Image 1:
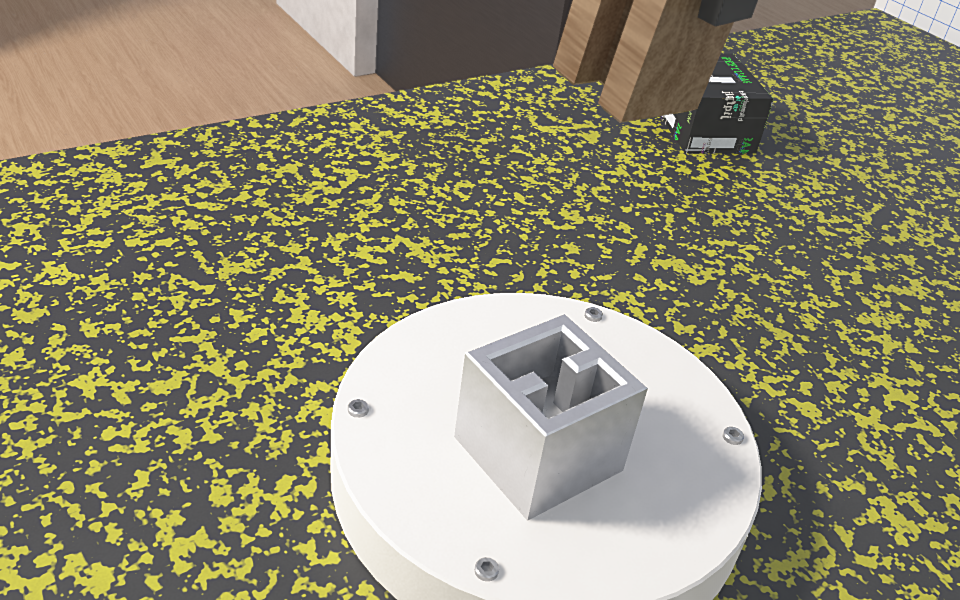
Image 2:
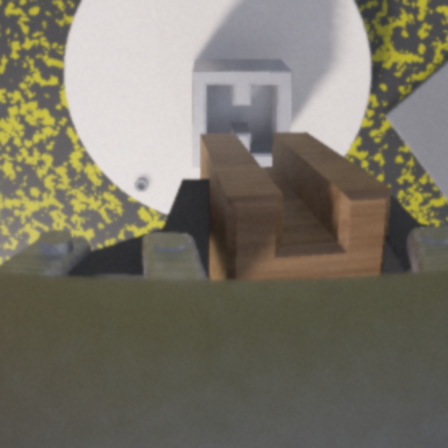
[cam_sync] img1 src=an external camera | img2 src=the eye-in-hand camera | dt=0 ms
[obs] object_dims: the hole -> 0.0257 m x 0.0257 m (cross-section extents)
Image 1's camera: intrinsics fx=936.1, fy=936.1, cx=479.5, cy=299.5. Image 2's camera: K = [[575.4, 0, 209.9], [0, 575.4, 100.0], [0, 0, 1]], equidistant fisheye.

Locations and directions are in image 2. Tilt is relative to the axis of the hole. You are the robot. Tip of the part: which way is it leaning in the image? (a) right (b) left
b
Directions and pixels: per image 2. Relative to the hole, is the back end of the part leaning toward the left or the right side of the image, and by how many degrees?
Toward the right side, 5.4 degrees
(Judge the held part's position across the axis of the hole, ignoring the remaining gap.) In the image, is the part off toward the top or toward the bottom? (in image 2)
Top
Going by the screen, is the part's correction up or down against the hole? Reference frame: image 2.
The correction is down on the screen.
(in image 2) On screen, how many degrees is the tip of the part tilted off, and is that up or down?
4.8°, down
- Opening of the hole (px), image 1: (556, 369)
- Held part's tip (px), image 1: (623, 92)
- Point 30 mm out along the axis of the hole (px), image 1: (574, 282)
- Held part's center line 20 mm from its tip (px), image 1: (654, 8)
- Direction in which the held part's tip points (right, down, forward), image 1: [-0.23, 0.75, 0.62]
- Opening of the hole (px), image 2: (241, 120)
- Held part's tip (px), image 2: (252, 183)
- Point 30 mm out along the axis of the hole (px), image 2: (246, 142)
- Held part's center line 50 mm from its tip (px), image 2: (309, 272)
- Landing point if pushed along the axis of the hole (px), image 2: (236, 107)
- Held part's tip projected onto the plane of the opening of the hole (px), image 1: (564, 359)
